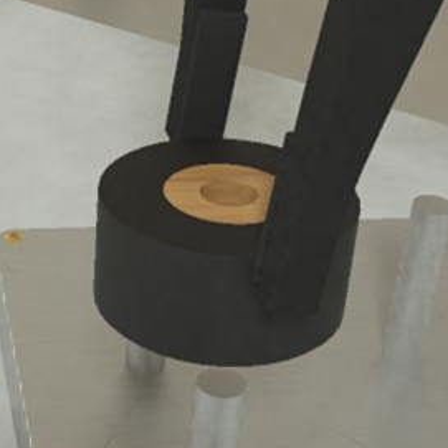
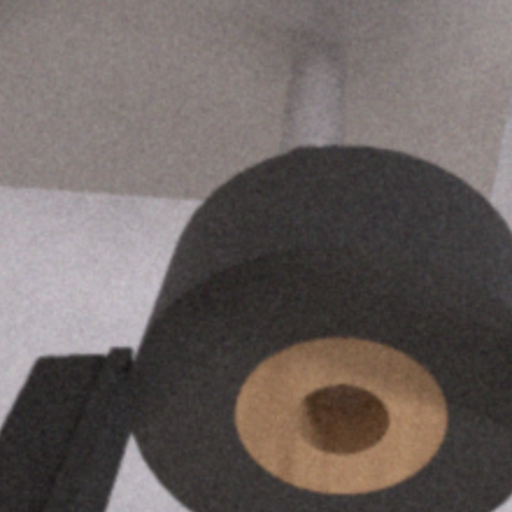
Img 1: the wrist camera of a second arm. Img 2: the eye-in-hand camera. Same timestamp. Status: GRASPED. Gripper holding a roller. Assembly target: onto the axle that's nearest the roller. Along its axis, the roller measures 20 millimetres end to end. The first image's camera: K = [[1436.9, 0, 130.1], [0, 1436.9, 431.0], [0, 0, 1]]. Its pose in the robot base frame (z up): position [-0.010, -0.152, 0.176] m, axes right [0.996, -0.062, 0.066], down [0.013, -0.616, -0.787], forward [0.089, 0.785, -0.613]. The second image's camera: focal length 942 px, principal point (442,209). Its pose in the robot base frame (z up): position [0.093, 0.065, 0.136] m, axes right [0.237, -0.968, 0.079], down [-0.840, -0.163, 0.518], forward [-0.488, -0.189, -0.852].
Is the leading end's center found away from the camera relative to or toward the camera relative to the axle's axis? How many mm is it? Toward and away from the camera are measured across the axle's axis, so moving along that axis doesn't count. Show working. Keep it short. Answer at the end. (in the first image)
The first image: leading end at (218,301), axle at (221,383)
The second image: leading end at (350,299), axle at (309,175)
Let g be the gap along the axis, d the offset away from the first image's camera, and s the offset to the right in the first image
s ≈ -2.4 mm
In the first image it looks 13.7 mm out along the axis: 0.81 g + 0.58 d = 13.7
In the second image it looks 6.1 mm across the axis (right is positive): -0.96 d + 0.27 s = 6.1
Solving: g = 21.9 mm, d = -7.0 mm
Answer: 7.0 mm toward
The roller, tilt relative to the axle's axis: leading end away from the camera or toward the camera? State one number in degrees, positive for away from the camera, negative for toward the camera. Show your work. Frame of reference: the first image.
Leading end at (218,301)
20 mm back along its center line: (229,194)
If it were straight, that would be at (230,197)
The difference has a component of 2.1 px away from the camera
At about 2.96 px/mm, that's 2.1 / 2.96 = 0.7 mm
Its back end leans asin(0.7 / 20) = 2° that way, so its leading end points toward the camera
Answer: -2
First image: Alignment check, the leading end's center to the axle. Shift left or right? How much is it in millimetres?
2.4 mm right
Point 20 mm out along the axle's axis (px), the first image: (233,290)
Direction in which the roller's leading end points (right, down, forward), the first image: [-0.05, 0.81, 0.58]
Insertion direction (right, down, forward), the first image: [-0.07, 0.79, 0.61]
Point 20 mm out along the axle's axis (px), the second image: (302,258)
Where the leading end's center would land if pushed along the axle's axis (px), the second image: (351,205)
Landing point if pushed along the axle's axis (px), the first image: (205,403)
